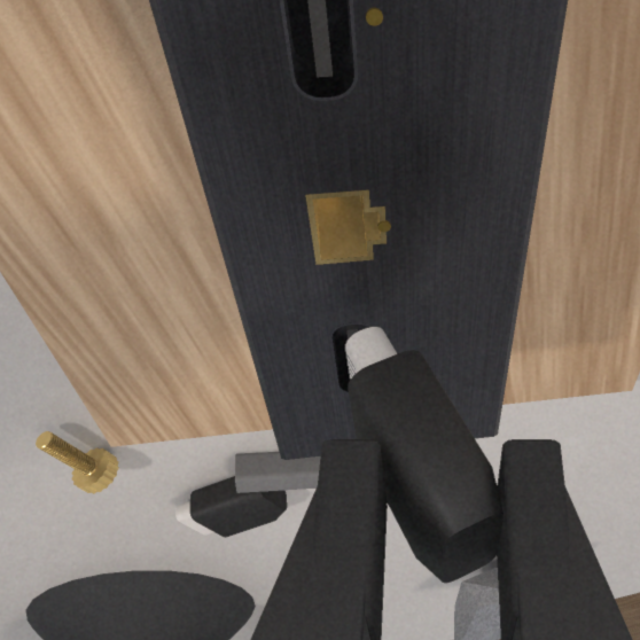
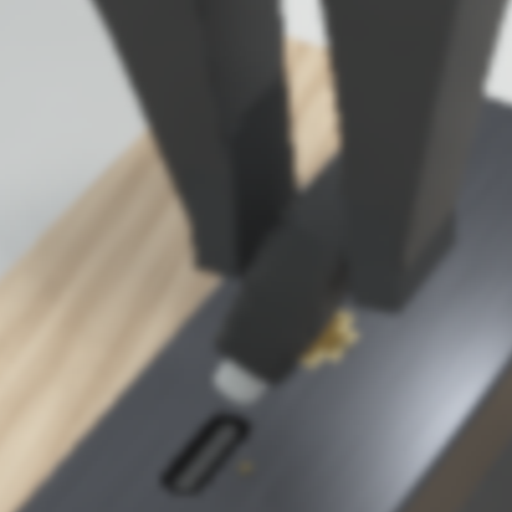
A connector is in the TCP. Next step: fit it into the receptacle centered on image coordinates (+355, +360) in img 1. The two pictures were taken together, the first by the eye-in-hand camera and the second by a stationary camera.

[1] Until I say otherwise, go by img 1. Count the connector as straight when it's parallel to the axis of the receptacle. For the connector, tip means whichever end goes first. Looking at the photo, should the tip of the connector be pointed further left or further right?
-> It should be pointed further right.

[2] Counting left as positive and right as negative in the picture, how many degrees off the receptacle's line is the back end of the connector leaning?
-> -19°

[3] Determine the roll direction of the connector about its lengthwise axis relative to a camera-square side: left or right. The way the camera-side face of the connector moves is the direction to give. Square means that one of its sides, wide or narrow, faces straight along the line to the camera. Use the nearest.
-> Right

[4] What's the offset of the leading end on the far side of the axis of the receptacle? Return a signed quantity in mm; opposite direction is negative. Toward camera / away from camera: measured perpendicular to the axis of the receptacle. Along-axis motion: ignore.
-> -11.9

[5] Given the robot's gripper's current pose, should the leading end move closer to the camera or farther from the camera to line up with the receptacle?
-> Farther

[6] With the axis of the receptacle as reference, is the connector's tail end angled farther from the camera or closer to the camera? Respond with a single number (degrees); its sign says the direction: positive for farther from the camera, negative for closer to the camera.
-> 1
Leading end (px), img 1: [367, 366]
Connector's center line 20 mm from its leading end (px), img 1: [421, 460]
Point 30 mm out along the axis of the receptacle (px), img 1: [370, 505]
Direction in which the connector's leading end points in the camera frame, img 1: [-0.46, -0.73, 0.51]
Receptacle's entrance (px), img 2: [206, 453]
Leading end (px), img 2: [259, 358]
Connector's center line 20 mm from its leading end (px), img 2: [304, 273]
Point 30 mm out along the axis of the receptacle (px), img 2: [214, 295]
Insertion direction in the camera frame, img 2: [-0.03, 0.82, 0.57]
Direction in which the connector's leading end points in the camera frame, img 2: [-0.30, 0.68, 0.67]
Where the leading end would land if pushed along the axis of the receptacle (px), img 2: [255, 412]
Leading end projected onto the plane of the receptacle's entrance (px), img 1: [362, 317]

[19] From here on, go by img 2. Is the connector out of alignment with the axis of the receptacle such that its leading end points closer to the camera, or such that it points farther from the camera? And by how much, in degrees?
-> 9 degrees farther
